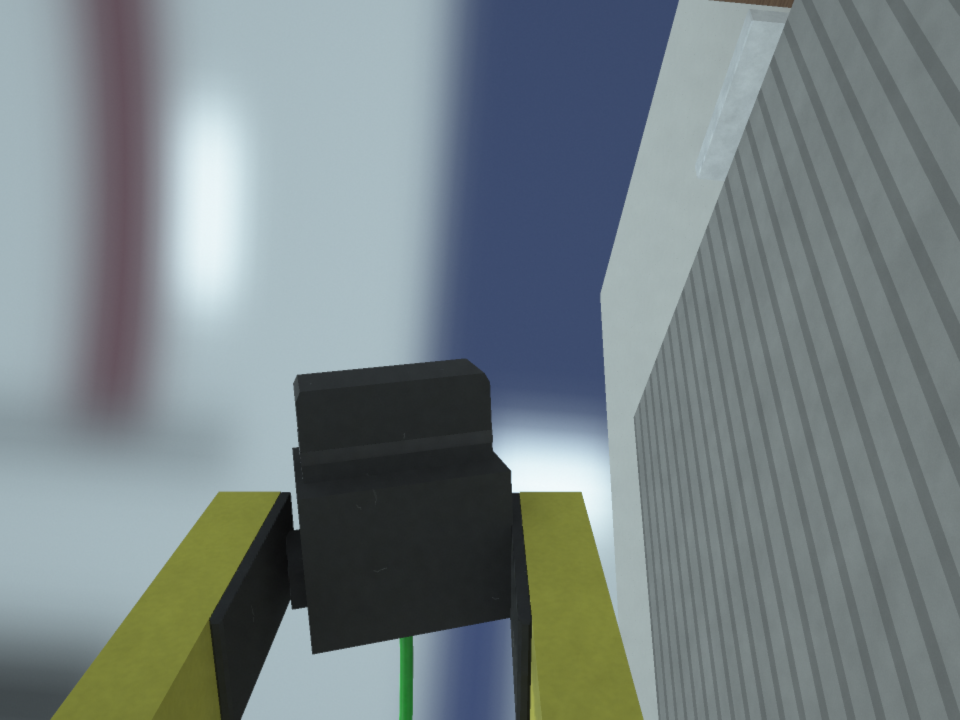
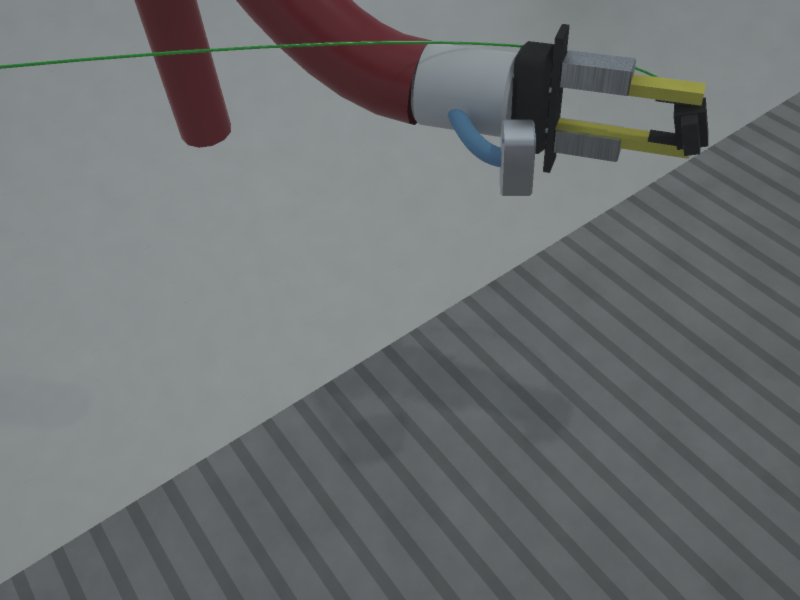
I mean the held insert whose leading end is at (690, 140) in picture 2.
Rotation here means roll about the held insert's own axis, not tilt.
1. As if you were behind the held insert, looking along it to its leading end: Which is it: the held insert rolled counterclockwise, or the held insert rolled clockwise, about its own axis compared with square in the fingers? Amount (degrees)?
Clockwise, 15°
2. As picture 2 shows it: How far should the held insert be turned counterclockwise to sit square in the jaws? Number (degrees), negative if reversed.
-15
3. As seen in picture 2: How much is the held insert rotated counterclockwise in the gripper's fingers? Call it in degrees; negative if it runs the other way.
15
